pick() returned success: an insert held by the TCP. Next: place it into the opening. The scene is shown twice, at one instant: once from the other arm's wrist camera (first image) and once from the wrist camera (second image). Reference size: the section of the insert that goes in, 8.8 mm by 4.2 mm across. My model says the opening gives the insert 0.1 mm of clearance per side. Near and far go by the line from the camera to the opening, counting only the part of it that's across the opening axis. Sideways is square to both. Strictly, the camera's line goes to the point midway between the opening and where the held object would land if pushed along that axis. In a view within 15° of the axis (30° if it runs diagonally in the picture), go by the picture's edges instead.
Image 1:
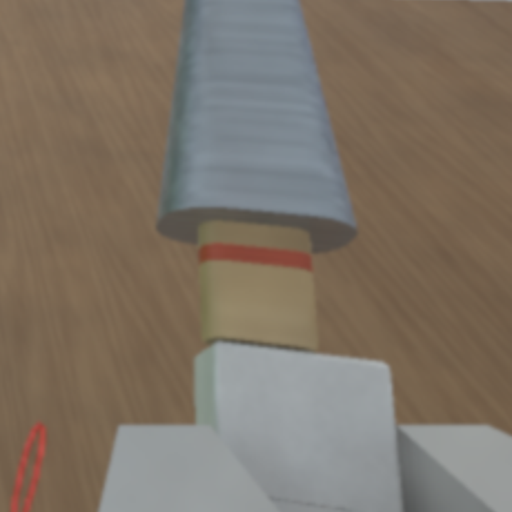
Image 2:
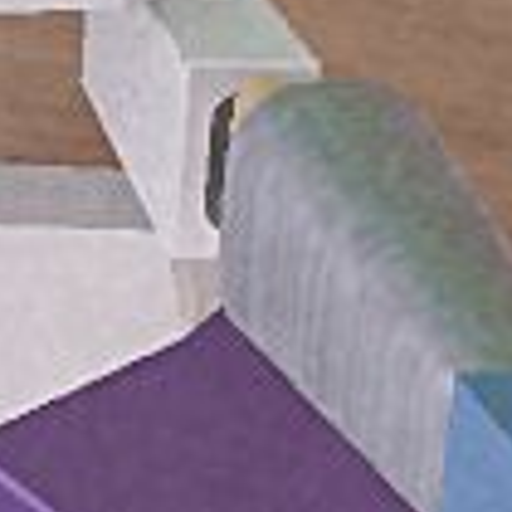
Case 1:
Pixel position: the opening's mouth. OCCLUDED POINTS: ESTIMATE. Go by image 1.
(285, 357)
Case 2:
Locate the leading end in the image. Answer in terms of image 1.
(259, 347)
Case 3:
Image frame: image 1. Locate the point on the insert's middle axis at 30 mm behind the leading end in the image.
(241, 34)
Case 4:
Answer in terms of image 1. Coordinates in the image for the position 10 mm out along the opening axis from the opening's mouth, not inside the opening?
(279, 239)
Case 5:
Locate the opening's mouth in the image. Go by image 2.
(245, 164)
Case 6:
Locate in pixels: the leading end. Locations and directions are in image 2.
(264, 140)
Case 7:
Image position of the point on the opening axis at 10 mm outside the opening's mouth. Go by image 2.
(293, 238)
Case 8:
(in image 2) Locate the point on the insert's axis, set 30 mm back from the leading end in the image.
(479, 408)
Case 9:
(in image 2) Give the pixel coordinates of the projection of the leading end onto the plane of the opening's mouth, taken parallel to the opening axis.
(261, 135)
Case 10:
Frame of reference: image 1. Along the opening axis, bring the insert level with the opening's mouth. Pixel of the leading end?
(259, 356)
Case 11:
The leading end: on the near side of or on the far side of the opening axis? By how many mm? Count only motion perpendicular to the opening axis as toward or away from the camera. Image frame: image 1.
Far side, 0.3 mm
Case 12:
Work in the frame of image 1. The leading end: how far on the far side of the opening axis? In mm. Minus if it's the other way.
0.3
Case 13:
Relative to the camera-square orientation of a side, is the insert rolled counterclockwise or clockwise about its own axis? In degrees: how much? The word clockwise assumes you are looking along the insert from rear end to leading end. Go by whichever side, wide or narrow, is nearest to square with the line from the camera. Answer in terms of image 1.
Counterclockwise, 13.9°
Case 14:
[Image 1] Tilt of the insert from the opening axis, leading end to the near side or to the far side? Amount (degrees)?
Near side, 2.8°
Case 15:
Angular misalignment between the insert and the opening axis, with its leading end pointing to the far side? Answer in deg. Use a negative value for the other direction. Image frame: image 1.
-2.8
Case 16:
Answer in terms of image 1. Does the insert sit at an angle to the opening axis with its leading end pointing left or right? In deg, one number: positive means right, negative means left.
0.5
